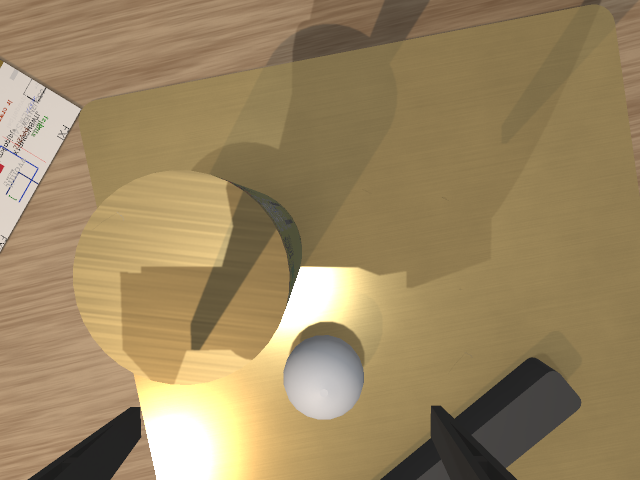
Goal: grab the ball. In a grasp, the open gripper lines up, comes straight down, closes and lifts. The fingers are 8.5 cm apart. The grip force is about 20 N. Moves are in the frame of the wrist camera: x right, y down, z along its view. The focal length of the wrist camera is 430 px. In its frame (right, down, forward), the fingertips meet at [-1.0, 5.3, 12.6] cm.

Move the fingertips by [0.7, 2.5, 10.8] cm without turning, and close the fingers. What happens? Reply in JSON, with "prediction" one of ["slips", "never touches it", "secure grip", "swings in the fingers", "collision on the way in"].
{"prediction": "secure grip"}

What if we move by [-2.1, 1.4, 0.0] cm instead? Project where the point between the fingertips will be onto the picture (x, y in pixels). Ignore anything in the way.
[213, 468]
